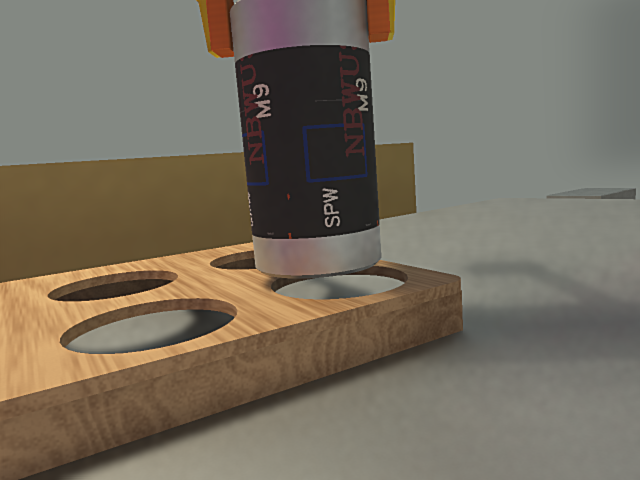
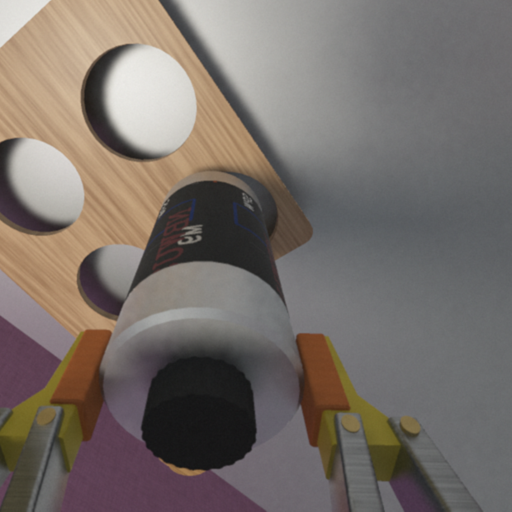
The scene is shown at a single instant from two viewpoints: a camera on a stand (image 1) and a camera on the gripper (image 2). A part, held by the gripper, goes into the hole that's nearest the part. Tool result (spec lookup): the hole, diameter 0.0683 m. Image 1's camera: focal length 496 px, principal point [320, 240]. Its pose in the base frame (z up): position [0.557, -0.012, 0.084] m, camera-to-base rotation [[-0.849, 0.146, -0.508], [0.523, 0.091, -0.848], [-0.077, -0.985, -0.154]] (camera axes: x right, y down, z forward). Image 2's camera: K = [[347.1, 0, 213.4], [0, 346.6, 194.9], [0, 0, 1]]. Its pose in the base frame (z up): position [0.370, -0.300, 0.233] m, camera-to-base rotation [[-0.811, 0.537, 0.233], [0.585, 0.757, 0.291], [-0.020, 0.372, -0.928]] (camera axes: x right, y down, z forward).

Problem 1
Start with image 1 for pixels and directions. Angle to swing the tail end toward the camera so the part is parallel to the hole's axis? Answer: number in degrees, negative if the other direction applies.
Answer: 0
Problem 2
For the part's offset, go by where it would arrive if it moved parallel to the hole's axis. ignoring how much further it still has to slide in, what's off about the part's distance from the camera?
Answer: it's too far
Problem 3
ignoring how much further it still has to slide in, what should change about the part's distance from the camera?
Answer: make it closer
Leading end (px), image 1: [318, 263]
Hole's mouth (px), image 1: [338, 280]
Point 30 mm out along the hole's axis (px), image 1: [334, 220]
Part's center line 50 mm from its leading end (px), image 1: [310, 165]
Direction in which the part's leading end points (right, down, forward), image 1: [0.08, 0.98, 0.16]
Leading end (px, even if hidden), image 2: [211, 217]
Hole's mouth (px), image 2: [226, 220]
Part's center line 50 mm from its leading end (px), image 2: [208, 260]
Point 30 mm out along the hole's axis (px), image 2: [227, 243]
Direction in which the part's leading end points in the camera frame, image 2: [0.02, -0.38, 0.92]
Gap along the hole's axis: 7.7 mm
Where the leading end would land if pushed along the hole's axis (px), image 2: [211, 212]
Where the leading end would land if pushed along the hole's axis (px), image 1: [319, 278]
